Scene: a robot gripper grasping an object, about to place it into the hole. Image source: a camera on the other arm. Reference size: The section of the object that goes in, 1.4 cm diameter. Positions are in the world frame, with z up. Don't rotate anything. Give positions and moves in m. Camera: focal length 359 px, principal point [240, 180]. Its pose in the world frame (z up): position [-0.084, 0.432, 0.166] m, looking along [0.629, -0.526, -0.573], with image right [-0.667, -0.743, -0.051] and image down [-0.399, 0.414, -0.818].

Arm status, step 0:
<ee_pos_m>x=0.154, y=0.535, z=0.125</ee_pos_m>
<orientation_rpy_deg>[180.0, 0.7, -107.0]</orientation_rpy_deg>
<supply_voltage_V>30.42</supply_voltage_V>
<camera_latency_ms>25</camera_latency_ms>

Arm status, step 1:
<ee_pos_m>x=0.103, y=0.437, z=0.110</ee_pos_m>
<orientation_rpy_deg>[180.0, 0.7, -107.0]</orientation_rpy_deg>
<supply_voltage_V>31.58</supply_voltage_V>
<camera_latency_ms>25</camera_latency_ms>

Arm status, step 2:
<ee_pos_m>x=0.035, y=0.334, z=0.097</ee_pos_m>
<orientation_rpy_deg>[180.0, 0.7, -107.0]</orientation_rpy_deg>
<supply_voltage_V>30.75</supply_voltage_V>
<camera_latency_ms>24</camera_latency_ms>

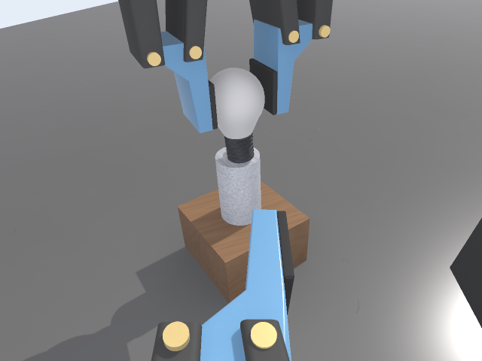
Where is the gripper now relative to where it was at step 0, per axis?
x=-0.119, y=-0.201, z=-0.028
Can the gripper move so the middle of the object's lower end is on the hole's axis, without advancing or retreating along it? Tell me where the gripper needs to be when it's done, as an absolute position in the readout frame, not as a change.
x=0.039, y=0.333, z=0.097
